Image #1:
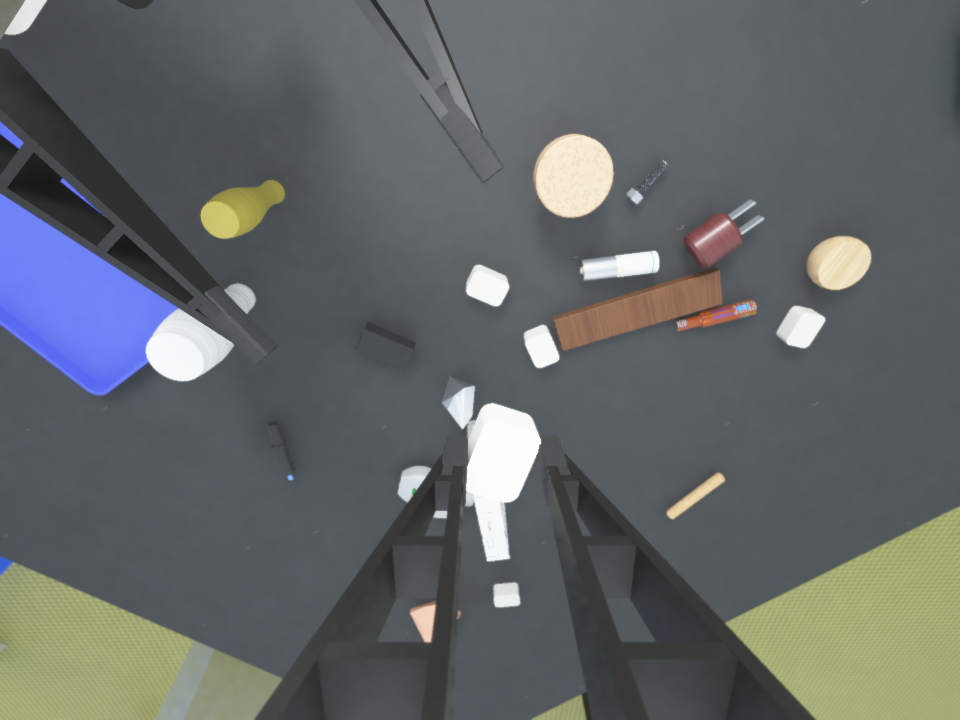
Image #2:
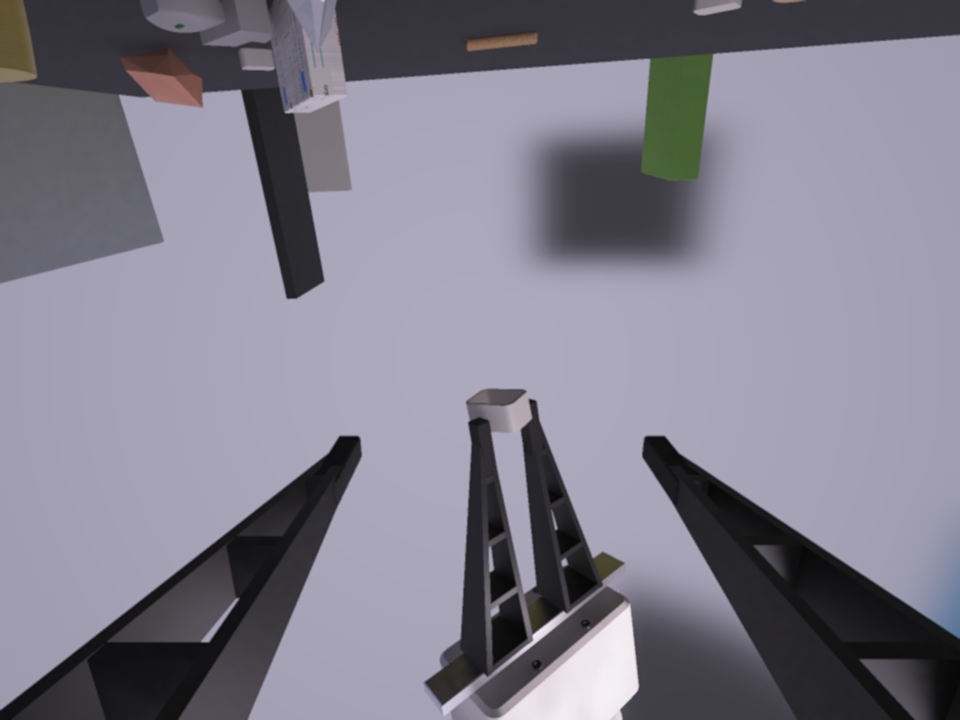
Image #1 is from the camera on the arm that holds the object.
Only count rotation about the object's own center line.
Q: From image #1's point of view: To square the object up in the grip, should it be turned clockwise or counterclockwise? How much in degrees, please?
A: 20° counterclockwise
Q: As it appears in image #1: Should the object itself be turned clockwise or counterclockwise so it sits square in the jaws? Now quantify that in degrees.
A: 20° counterclockwise
